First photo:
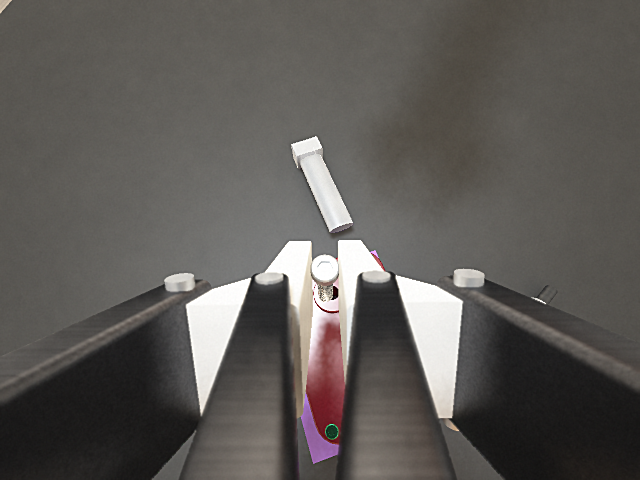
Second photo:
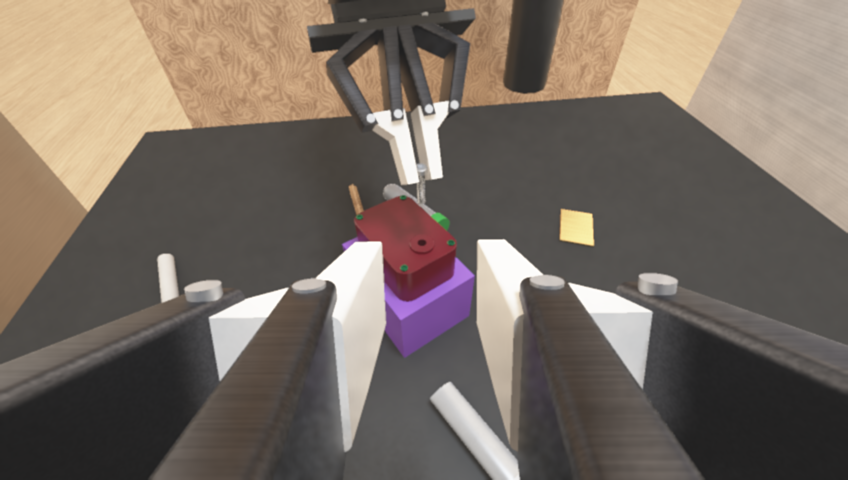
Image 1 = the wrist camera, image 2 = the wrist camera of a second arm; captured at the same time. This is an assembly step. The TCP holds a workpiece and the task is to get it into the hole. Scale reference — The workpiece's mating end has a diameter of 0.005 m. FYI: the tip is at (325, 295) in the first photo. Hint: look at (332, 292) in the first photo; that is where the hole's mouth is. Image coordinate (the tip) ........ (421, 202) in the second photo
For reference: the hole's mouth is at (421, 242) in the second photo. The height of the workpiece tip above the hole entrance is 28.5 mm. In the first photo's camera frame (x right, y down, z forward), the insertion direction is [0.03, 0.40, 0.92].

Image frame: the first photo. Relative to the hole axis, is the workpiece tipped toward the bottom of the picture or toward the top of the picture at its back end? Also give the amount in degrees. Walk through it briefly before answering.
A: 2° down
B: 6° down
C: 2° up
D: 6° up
Tip at (325, 295)
20 mm back along its center line: (325, 276)
If it were straight, that would be at (324, 278)
The difference has a component of 1.9 px toward the top of the picture
At about 3.4 px/mm, that's 1.9 / 3.4 = 0.6 mm
Its back end leans asin(0.6 / 20) = 2° that way, so its tip points toward the bottom of the picture
So: C
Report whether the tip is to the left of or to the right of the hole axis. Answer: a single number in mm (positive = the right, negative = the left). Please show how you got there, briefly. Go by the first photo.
Tip at (325, 295), hole at (332, 292)
Gap along the axis ≈ 28.5 mm
Pushed straight in, it lands at (326, 311)
Its miss has a component of 5.9 px to the left
Scale that way ≈ 2.33 px/mm
Offset = 5.9 / 2.33 = 2.5 mm
So: -2.5
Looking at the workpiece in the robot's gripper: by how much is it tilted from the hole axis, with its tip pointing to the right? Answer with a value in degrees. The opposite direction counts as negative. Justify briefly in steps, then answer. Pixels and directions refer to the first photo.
Tip at (325, 295)
20 mm back along its center line: (325, 276)
If it were straight, that would be at (324, 278)
The difference has a component of 0.8 px to the right
At about 3.53 px/mm, that's 0.8 / 3.53 = 0.2 mm
Its back end leans asin(0.2 / 20) = 1° that way, so its tip points to the left
So: -1
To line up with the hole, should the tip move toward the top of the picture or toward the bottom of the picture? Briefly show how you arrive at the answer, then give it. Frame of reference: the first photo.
Tip at (325, 295), hole at (332, 292)
Gap along the axis ≈ 28.5 mm
Pushed straight in, it lands at (326, 311)
Its miss has a component of 18.6 px toward the bottom of the picture
Scale that way ≈ 2.32 px/mm
Offset = 18.6 / 2.32 = 8.0 mm
So: up
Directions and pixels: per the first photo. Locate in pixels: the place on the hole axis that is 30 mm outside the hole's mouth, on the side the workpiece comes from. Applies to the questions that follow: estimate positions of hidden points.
(332, 271)
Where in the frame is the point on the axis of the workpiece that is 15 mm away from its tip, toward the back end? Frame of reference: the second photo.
(421, 183)
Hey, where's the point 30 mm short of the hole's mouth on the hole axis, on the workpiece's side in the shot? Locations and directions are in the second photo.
(421, 209)
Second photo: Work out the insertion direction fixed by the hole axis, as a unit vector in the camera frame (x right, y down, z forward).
[0.01, 0.69, 0.72]
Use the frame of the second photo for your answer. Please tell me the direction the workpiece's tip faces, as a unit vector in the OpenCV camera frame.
[0.01, 0.67, 0.74]
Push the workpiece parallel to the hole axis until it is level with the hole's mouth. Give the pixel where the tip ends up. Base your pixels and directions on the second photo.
(422, 233)
